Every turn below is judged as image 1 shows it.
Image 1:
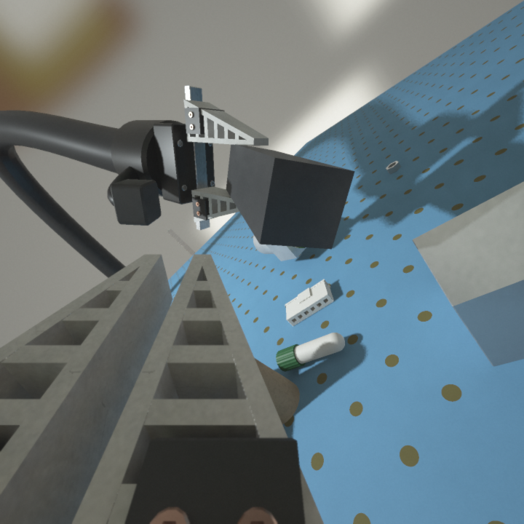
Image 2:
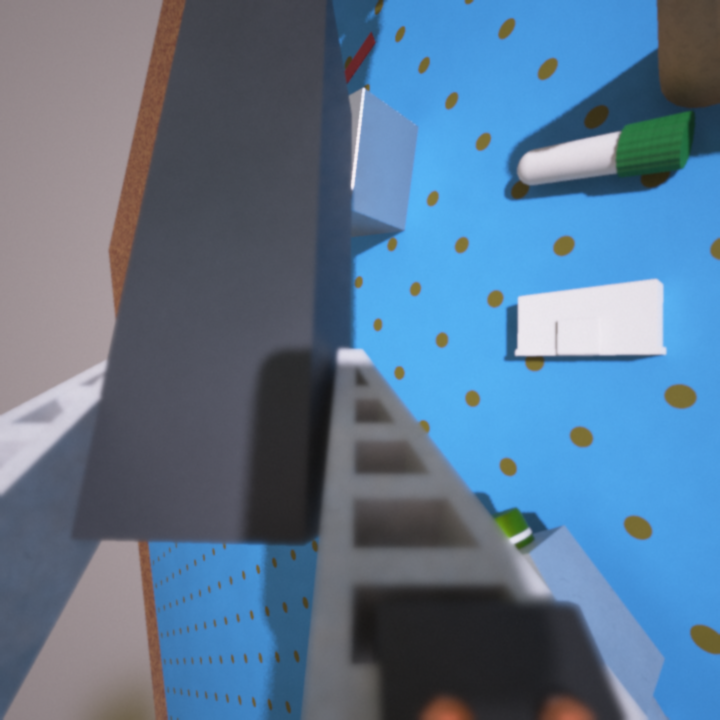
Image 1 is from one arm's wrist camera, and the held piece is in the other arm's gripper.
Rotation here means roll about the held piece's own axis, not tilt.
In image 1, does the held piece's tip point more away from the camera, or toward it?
Toward
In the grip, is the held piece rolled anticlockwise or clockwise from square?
Clockwise
